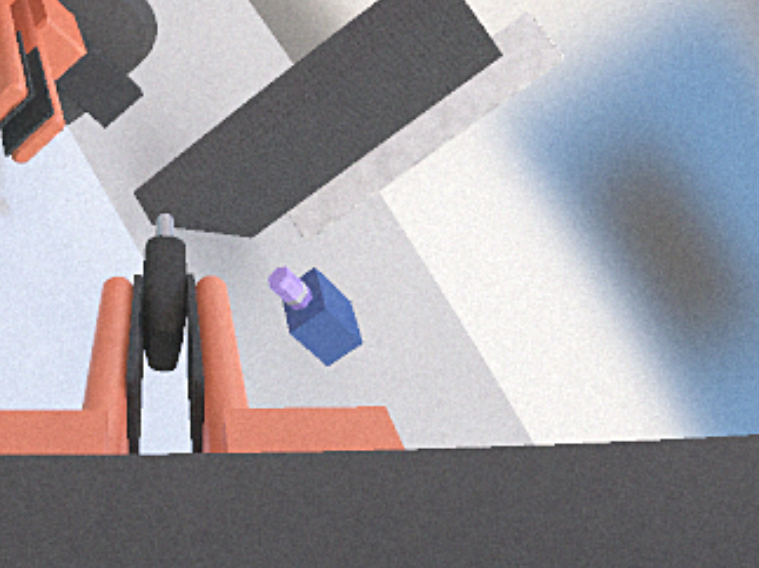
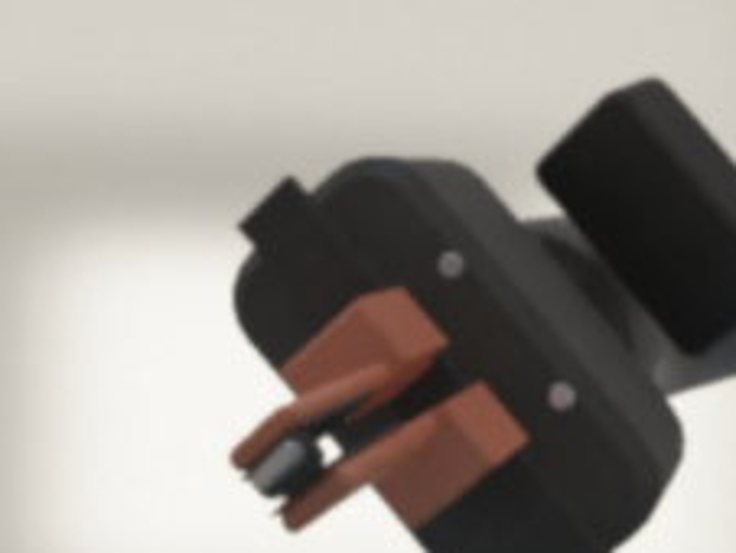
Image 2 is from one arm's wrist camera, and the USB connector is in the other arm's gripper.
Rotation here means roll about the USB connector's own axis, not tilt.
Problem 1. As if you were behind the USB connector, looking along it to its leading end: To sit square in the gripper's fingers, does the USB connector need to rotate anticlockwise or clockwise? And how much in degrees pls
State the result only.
anticlockwise, 5°

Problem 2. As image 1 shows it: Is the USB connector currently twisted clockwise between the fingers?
yes

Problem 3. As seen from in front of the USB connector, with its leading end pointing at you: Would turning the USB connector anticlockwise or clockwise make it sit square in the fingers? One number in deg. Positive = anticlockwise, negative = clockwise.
-5
